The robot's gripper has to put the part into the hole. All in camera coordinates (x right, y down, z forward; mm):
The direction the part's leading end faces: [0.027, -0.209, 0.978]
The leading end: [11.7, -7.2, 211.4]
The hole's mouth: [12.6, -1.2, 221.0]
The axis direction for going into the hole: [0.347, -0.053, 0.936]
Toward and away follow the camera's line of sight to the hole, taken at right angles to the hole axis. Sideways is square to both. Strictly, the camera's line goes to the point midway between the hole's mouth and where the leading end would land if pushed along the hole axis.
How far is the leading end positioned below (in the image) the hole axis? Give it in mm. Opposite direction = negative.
-6.1
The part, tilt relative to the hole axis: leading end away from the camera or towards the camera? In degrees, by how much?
18° away
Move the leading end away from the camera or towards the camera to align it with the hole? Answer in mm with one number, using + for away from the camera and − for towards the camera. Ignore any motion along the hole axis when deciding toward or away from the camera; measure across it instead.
3.1
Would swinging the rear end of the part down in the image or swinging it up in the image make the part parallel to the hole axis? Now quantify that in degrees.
11° up
